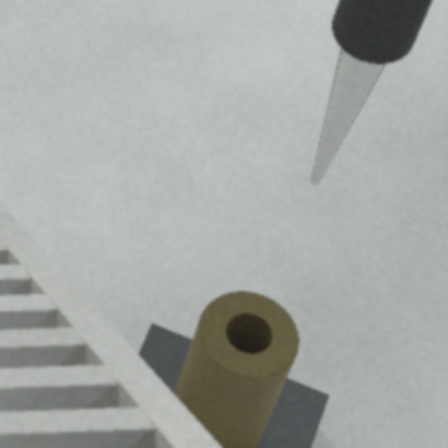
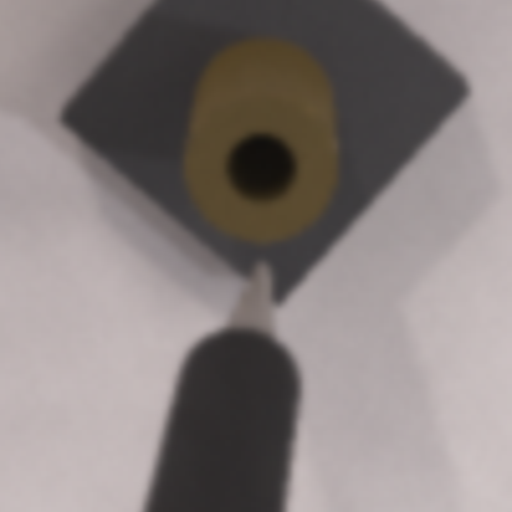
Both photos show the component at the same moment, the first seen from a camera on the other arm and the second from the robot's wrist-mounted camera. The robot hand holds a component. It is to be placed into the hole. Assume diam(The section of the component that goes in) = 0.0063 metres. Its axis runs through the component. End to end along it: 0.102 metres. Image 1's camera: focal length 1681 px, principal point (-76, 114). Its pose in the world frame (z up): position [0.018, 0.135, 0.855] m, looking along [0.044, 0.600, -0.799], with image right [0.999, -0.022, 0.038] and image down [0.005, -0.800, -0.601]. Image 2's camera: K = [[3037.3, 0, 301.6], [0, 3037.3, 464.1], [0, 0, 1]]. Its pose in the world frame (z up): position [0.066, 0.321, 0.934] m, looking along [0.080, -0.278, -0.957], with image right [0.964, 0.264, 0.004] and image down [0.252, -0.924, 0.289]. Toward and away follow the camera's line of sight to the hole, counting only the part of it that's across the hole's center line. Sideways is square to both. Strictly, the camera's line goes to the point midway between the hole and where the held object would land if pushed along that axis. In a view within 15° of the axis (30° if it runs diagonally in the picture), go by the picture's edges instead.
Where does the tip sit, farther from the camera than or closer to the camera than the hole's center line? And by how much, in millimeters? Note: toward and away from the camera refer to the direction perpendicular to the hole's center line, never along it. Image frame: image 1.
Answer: closer, 0.3 mm
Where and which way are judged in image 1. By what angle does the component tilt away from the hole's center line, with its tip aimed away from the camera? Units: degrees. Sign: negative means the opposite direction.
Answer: 4
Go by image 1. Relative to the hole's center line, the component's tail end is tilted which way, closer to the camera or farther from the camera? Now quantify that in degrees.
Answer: closer, 4 degrees
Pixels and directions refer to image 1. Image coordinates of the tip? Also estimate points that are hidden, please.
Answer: (315, 180)
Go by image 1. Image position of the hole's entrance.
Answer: (249, 333)
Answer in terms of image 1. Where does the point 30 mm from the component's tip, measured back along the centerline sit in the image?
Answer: (366, 48)
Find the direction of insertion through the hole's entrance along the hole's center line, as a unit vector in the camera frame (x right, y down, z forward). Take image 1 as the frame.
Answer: [-0.04, 0.60, 0.80]
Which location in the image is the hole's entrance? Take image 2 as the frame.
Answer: (261, 168)
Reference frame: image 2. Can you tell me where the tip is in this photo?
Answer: (262, 269)
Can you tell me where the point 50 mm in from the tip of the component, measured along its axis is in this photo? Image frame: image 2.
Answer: (225, 456)
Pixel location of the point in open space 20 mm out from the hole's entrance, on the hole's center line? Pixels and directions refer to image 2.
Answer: (259, 209)
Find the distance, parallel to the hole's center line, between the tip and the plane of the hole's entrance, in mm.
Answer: 41.9 mm
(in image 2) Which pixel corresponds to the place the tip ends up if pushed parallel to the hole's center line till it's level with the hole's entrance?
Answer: (265, 175)
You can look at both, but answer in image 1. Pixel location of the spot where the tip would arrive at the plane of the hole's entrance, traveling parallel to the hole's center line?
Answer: (253, 336)
